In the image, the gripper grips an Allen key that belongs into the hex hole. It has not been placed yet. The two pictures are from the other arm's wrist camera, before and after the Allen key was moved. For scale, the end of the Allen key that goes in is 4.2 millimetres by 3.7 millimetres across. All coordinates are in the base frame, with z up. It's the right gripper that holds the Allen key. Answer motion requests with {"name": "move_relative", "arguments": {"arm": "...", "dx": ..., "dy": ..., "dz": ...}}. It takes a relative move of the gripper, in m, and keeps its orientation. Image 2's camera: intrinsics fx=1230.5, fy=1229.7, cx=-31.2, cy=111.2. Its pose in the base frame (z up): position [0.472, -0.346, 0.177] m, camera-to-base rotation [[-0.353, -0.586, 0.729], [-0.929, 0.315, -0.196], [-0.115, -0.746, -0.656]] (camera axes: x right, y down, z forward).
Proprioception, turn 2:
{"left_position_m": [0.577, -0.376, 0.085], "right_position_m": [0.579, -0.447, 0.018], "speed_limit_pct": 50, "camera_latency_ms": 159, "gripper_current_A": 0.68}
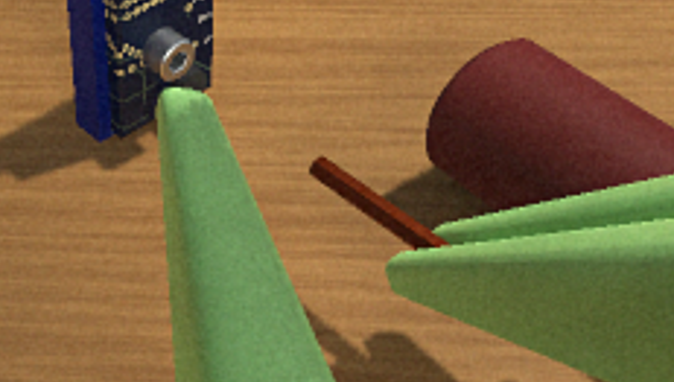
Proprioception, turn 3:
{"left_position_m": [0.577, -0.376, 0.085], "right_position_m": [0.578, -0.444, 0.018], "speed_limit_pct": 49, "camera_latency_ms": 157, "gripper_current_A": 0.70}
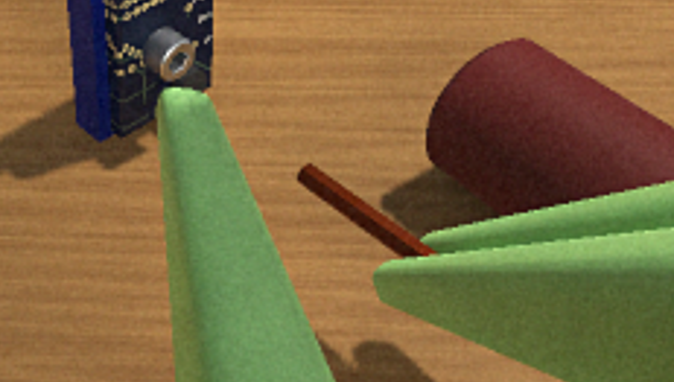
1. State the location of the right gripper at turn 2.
[0.579, -0.447, 0.018]
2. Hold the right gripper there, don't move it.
{"name": "move_relative", "arguments": {"arm": "right", "dx": 0.000, "dy": 0.000, "dz": 0.000}}
